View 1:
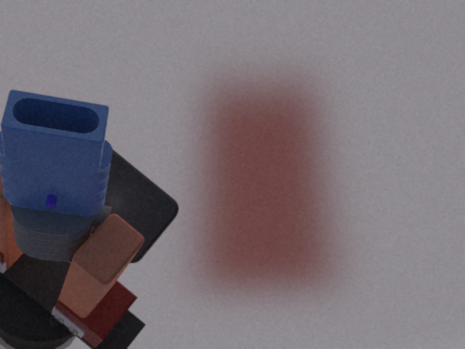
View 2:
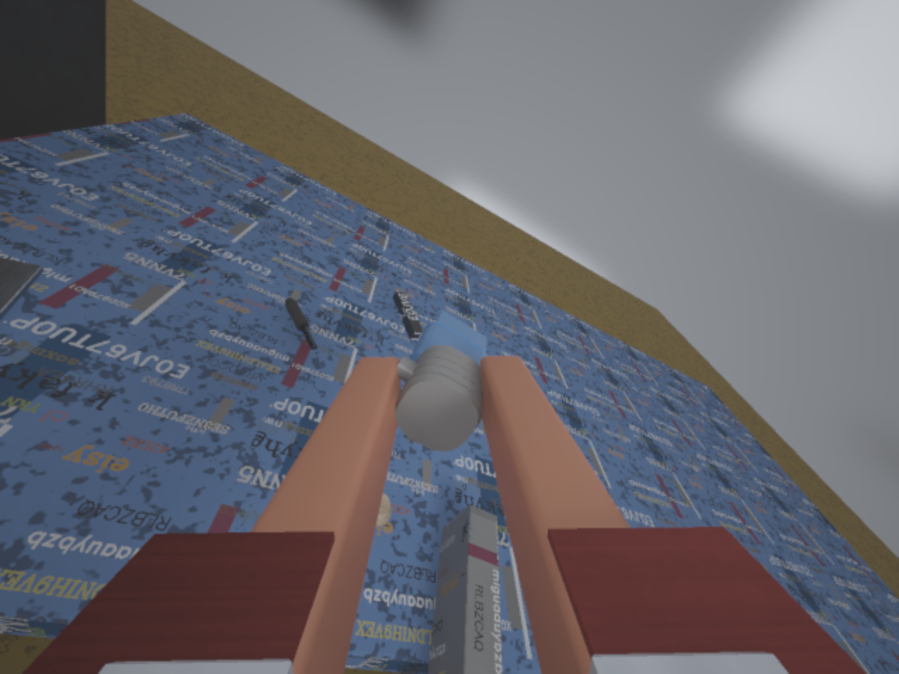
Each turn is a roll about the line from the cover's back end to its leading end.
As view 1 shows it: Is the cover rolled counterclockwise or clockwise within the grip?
Counterclockwise
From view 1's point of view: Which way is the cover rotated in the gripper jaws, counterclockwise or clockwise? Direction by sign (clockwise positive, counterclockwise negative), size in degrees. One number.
-31
